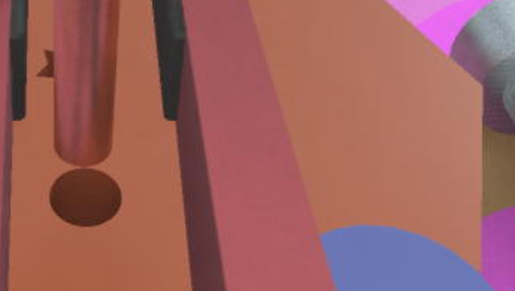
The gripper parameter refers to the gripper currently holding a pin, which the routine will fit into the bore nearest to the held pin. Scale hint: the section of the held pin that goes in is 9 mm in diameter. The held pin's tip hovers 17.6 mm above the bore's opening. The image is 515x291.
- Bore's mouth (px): (85, 196)
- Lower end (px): (82, 143)
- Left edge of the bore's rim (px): (49, 195)
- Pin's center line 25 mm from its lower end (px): (86, 23)
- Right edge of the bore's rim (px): (121, 198)
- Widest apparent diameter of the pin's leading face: 59 px
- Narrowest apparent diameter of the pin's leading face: 45 px
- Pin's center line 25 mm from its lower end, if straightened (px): (86, 23)
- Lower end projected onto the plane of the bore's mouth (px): (81, 215)
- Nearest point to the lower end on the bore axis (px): (87, 124)

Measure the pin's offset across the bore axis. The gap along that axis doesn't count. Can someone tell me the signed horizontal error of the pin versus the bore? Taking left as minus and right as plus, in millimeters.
-0.6 mm

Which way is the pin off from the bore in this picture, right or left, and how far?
Left, 0.6 mm

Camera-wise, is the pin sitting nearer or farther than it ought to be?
nearer

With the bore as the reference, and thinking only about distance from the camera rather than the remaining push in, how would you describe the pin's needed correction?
Further from the camera
